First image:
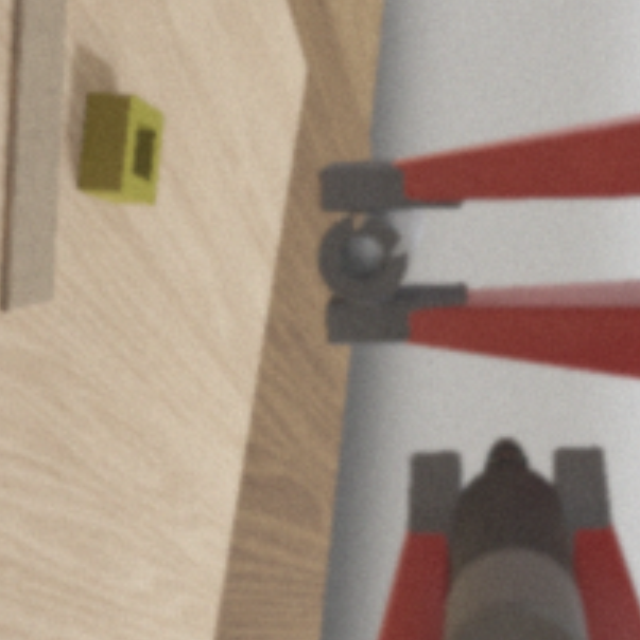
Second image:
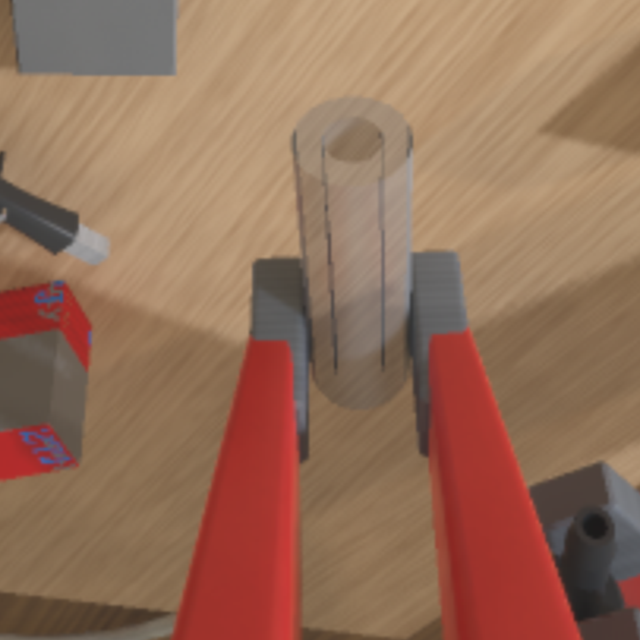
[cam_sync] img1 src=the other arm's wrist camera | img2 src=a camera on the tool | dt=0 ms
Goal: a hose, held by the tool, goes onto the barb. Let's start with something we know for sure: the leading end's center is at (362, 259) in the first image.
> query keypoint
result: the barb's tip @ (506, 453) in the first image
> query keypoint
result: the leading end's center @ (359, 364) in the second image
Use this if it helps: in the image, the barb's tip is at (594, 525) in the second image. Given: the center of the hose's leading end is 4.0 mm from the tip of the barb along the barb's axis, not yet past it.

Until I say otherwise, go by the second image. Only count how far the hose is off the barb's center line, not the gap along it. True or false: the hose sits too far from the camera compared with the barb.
True
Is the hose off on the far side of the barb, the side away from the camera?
Yes
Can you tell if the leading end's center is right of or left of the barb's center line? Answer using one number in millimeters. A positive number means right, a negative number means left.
-26
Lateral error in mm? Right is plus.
-26 mm
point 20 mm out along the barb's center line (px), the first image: (504, 403)
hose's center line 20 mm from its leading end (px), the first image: (378, 235)
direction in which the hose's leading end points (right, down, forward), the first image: [0.01, 0.08, -1.00]
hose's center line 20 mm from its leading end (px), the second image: (355, 251)
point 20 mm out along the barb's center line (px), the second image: (619, 420)
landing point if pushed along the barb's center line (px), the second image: (360, 384)
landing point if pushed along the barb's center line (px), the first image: (358, 265)
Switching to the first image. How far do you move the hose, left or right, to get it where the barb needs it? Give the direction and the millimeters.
21 mm right
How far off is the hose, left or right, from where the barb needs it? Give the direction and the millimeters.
21 mm left
